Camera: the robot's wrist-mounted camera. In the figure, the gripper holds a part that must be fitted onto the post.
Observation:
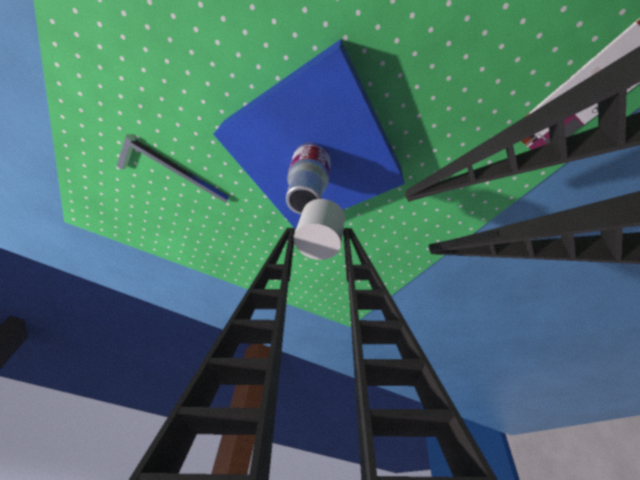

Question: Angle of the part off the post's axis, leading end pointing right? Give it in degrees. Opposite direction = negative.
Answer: 5

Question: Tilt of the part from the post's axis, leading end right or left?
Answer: Right

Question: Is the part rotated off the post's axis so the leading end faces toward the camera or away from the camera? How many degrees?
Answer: Away, 2 degrees

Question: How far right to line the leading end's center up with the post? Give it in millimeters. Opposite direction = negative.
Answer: -13

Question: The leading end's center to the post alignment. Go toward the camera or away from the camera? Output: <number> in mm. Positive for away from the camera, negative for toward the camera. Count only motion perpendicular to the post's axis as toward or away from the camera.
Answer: -5

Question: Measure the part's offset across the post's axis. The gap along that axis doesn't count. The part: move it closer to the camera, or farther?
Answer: Closer

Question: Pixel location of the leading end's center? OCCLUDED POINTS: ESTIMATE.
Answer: [323, 216]

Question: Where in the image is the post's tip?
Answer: [303, 201]

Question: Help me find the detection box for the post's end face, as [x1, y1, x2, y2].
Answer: [286, 187, 320, 214]

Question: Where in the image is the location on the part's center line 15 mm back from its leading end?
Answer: [319, 233]

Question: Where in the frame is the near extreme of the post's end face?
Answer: [305, 187]

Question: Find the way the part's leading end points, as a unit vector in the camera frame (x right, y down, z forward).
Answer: [0.17, -0.65, 0.74]

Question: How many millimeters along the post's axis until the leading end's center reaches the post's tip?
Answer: 5 mm

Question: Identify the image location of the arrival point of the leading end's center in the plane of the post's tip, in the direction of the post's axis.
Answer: [324, 212]

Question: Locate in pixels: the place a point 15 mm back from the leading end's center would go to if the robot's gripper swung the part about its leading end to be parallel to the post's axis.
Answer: [321, 234]
